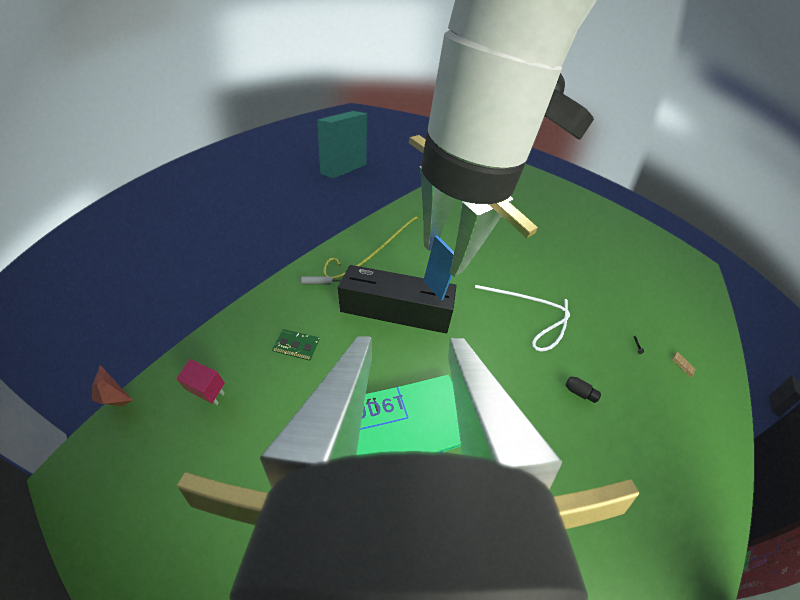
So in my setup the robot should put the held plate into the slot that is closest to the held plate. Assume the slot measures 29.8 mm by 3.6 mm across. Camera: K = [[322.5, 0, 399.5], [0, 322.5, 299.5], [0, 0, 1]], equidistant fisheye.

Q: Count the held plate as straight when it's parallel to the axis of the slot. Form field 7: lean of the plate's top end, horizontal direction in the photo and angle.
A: Right, 5°

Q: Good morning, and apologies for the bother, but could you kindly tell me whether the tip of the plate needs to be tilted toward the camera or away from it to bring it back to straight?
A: Toward

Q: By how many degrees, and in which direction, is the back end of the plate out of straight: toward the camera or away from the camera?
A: 12°, toward the camera

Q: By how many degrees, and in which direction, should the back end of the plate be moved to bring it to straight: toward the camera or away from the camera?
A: 12°, away from the camera

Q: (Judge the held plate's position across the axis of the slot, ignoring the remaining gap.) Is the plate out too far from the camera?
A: No

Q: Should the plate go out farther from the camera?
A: Yes

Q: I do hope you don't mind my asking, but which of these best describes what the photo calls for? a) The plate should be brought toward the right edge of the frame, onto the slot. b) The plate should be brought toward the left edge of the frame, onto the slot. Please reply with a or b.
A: a

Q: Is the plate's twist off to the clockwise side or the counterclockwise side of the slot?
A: clockwise

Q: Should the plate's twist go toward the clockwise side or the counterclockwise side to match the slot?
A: counterclockwise

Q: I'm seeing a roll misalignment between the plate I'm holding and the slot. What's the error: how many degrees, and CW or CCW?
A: 40° CW
